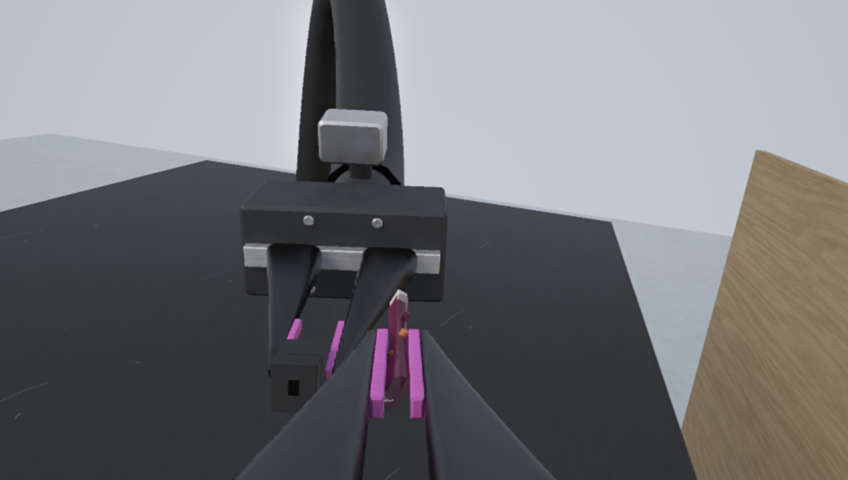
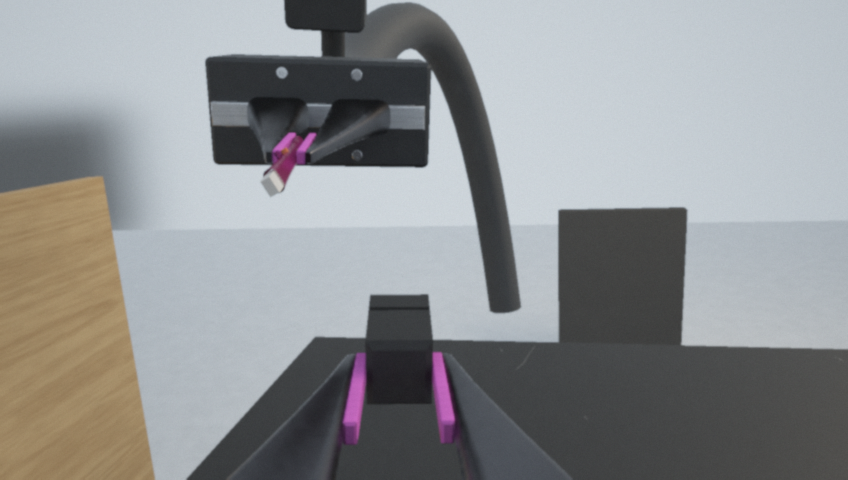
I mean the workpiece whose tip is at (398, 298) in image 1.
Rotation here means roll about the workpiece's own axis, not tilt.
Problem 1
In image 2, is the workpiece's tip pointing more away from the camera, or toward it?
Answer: Toward
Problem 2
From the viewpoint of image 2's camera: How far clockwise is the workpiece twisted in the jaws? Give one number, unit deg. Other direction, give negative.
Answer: -30
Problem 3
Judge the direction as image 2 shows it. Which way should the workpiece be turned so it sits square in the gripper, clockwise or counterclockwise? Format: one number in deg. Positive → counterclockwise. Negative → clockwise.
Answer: -30
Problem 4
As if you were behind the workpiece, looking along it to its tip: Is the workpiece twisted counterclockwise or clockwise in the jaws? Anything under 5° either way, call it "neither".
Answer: Clockwise
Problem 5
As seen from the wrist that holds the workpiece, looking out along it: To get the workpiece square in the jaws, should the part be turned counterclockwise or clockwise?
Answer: Counterclockwise
